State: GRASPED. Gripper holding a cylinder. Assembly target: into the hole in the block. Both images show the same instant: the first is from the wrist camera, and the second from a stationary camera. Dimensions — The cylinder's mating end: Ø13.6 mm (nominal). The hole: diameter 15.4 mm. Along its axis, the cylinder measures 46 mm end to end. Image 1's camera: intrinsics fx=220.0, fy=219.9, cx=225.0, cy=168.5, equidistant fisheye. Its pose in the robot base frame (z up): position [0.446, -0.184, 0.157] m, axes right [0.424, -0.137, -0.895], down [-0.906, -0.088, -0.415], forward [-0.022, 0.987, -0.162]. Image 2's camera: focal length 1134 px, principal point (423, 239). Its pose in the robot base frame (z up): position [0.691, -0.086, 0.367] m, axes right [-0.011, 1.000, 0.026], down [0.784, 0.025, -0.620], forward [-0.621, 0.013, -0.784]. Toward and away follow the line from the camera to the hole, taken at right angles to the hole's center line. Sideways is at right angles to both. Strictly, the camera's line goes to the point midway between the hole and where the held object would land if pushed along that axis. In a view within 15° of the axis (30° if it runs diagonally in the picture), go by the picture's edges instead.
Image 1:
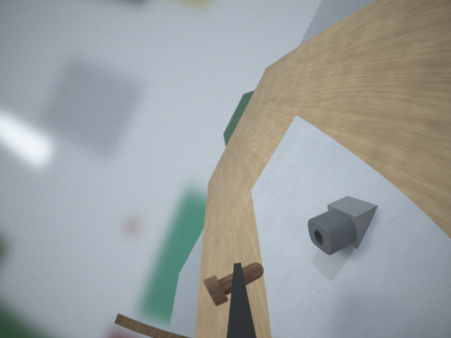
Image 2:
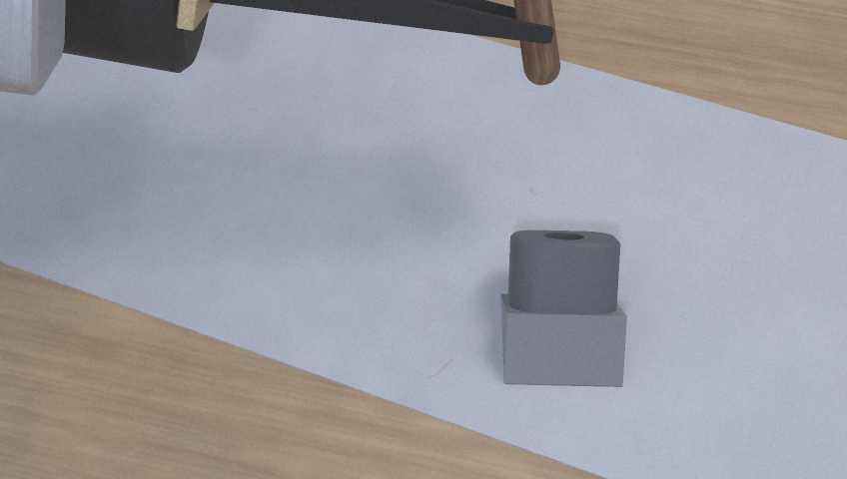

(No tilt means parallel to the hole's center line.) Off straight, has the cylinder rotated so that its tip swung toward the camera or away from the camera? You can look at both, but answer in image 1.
Away from the camera

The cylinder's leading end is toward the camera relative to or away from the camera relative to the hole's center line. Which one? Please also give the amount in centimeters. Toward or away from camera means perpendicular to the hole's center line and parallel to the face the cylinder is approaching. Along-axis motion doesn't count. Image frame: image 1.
Toward, 0.9 cm

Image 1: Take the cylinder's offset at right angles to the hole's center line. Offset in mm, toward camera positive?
9 mm

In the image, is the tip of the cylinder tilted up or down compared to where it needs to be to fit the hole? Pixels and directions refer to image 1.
up

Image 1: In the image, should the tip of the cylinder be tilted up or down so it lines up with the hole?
down

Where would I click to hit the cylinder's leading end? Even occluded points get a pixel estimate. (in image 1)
(262, 266)

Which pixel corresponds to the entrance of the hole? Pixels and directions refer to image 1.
(318, 237)

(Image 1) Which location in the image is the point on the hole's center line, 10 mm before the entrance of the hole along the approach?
(309, 241)

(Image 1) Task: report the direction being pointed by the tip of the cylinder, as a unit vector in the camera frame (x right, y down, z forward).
[0.89, -0.37, 0.27]

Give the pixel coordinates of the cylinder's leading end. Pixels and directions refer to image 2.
(544, 84)

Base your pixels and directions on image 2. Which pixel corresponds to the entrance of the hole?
(564, 236)

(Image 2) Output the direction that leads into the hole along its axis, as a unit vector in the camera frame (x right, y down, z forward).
[-0.03, 0.98, 0.18]

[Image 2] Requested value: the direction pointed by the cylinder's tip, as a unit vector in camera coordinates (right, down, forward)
[0.15, 0.98, 0.11]

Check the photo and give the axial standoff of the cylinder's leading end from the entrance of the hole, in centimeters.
5.7 cm

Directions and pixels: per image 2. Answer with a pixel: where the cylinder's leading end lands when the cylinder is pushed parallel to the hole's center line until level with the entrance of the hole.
(537, 236)

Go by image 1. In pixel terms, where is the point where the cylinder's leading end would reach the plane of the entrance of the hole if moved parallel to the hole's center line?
(324, 241)

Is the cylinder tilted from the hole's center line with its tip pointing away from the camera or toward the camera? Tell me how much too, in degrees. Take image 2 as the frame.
Toward, 3 degrees

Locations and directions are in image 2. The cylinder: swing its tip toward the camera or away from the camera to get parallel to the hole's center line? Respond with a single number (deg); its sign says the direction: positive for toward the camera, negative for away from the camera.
-3

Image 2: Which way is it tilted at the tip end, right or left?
right

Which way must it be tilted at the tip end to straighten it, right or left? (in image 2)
left
